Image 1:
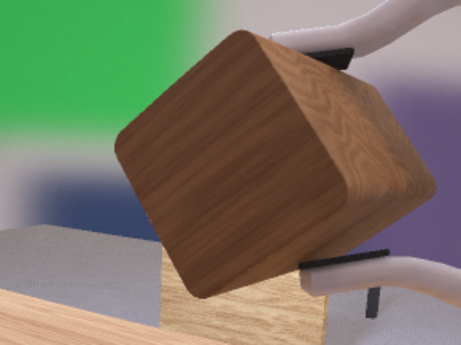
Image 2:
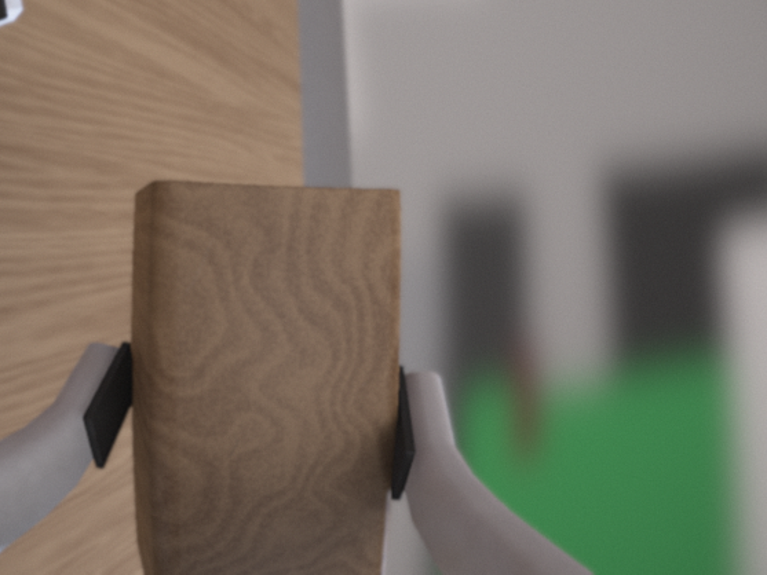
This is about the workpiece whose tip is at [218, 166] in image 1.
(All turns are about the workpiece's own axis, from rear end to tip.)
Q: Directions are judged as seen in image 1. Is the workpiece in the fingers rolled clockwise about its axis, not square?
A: No
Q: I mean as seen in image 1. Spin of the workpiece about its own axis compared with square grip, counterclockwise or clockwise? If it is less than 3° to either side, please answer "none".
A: Counterclockwise
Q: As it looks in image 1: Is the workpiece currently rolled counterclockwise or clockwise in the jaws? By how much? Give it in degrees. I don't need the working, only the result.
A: Counterclockwise, 22°
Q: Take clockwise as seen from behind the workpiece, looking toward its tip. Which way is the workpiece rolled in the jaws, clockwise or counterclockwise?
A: Clockwise
